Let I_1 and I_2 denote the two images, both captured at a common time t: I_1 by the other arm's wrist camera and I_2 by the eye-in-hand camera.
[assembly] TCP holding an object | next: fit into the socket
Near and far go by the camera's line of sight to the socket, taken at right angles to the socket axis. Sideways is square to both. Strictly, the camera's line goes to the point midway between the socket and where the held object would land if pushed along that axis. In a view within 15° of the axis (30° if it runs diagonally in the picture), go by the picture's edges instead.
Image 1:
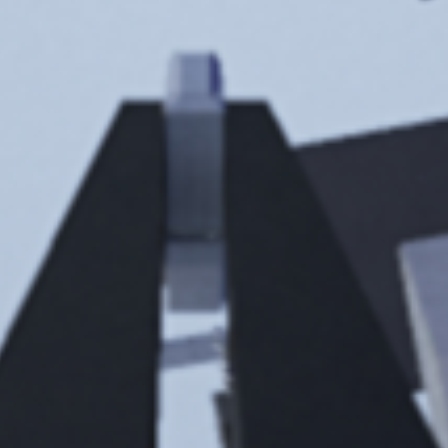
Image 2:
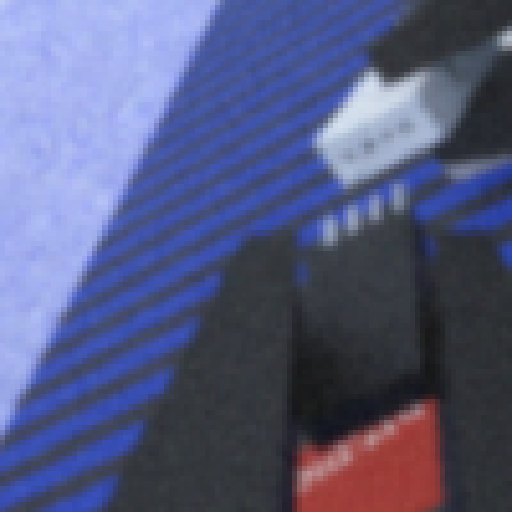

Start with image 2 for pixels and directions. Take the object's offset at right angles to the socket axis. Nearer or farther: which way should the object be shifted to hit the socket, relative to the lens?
Nearer
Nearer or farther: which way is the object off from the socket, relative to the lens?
Farther
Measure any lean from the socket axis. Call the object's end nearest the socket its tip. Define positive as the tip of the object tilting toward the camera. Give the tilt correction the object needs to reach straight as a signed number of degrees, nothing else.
13
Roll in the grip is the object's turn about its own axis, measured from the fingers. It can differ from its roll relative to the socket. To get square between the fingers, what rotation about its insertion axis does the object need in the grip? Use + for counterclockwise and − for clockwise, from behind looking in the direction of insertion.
-28°
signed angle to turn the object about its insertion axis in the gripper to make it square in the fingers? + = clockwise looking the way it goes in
+28°
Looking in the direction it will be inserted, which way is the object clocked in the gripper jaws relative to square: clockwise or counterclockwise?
Counterclockwise
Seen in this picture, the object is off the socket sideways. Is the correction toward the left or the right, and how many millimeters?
Toward the left, 2.4 mm
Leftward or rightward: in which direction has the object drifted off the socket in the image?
Rightward
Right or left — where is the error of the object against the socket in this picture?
Right
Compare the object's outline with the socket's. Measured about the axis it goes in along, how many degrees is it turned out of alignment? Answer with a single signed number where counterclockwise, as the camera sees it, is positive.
-7 degrees
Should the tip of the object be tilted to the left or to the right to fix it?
The tip should be tilted to the right.
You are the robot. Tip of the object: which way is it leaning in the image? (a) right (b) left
b
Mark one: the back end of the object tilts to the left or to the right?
right
